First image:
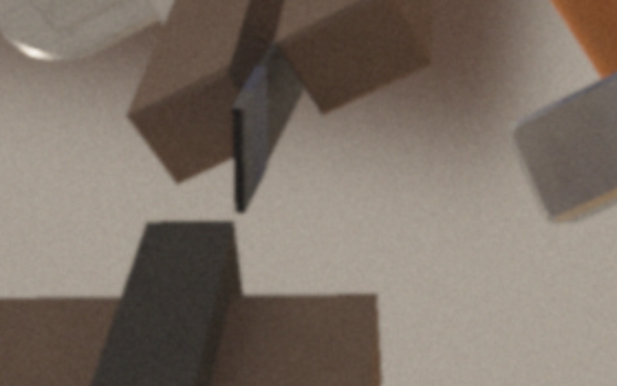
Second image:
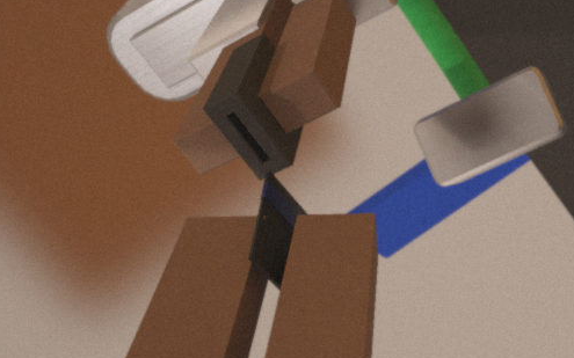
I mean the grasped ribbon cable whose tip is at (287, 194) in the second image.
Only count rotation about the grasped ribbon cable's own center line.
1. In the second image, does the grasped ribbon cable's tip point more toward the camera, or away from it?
Away

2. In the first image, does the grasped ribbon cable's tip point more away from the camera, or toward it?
Toward

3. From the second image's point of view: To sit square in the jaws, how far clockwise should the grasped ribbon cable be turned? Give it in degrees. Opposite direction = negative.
31

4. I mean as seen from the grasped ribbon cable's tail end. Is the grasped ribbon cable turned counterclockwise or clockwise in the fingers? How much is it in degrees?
31 deg counterclockwise

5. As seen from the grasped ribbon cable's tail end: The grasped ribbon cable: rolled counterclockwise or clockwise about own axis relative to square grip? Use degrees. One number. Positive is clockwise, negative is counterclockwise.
-31

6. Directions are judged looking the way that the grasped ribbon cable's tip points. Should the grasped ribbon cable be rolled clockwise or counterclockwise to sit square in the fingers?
Clockwise
